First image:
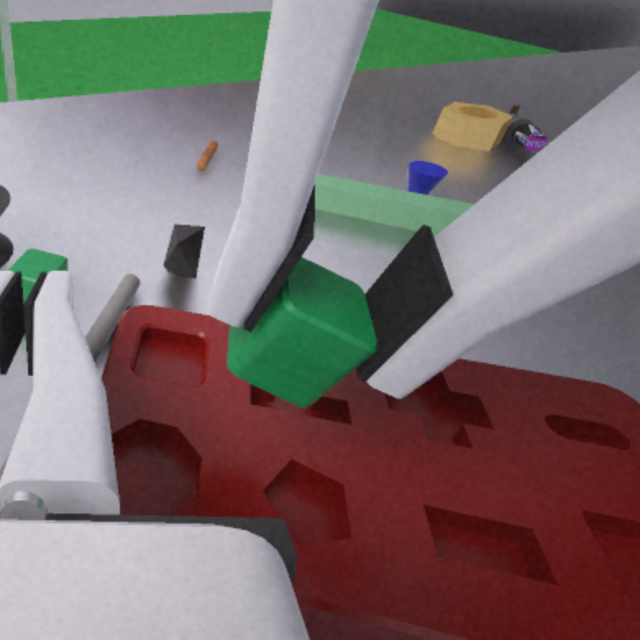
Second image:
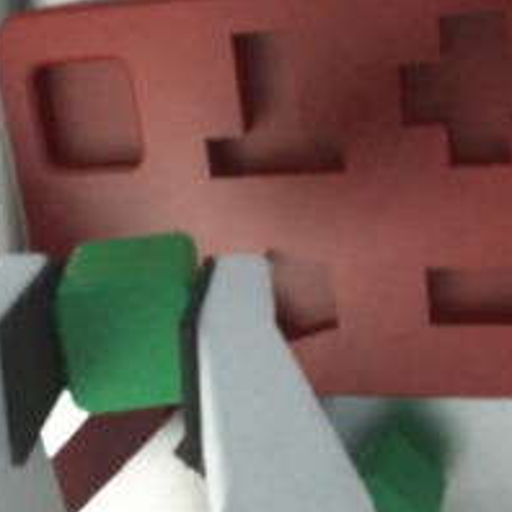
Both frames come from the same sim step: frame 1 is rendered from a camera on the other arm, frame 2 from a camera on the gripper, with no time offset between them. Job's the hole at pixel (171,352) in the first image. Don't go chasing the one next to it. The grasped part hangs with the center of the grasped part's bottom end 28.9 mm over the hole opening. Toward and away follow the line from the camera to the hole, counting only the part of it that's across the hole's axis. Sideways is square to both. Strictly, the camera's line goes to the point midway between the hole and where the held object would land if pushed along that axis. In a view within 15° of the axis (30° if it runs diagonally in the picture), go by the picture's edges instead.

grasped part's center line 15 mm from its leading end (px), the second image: (133, 329)
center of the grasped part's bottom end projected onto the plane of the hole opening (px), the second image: (208, 235)
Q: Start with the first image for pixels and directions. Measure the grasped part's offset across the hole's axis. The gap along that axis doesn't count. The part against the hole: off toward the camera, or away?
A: toward the camera
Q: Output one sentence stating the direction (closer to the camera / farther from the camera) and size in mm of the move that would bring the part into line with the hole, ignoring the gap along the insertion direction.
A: Move it 21.5 mm farther from the camera.
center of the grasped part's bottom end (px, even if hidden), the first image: (266, 358)
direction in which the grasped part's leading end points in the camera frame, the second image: [-0.09, -0.26, 0.96]
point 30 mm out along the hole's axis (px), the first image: (181, 272)
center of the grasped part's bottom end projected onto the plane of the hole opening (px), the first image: (242, 437)
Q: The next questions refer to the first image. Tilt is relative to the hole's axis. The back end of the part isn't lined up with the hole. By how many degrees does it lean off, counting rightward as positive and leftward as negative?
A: +20.6°
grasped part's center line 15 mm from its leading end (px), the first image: (309, 315)
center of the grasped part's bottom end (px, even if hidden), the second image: (141, 292)
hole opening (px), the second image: (84, 117)
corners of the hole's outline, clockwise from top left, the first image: (143, 323), (207, 334), (202, 386), (131, 372)
